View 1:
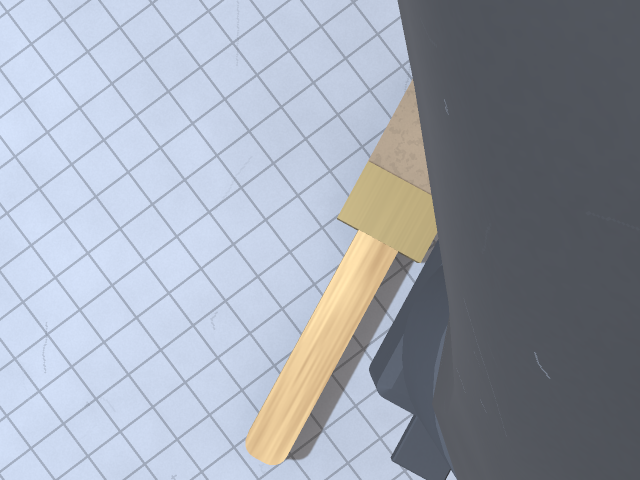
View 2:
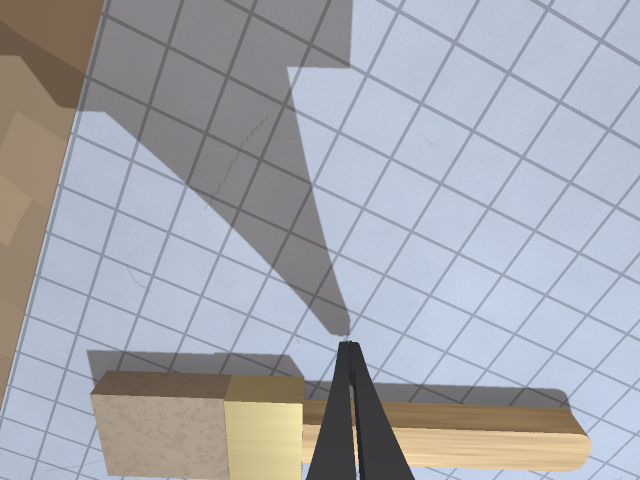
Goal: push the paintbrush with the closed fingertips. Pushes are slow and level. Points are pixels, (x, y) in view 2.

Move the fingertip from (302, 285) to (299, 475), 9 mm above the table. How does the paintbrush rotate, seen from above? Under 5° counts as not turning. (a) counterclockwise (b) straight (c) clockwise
a
